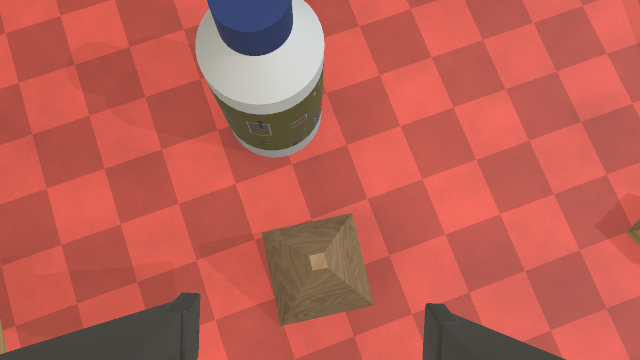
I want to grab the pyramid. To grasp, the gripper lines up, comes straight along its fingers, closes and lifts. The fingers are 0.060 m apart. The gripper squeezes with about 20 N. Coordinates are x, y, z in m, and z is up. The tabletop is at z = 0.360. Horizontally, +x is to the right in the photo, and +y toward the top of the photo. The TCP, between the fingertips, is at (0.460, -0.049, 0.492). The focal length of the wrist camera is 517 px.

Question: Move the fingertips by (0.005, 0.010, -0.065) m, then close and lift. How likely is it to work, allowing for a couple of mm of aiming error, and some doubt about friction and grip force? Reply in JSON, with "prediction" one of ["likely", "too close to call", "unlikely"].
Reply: {"prediction": "too close to call"}
